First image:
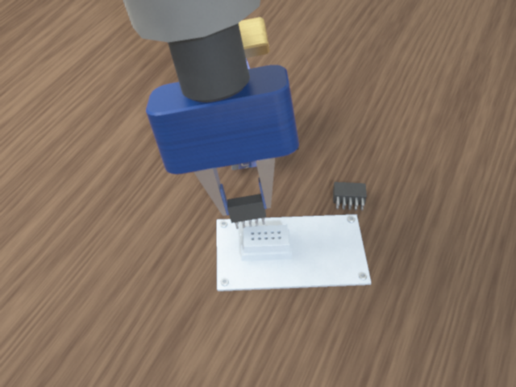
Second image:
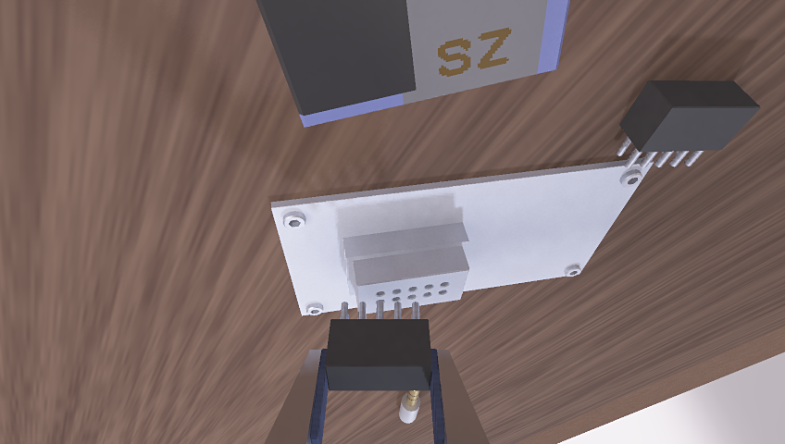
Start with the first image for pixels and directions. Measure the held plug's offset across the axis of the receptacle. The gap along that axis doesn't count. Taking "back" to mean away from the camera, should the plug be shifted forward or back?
forward
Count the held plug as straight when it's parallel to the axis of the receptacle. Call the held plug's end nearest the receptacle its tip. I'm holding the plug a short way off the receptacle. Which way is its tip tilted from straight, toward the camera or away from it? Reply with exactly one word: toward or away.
toward
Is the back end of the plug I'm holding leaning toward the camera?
No.
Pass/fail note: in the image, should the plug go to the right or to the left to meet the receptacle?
To the right
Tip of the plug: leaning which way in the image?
Right
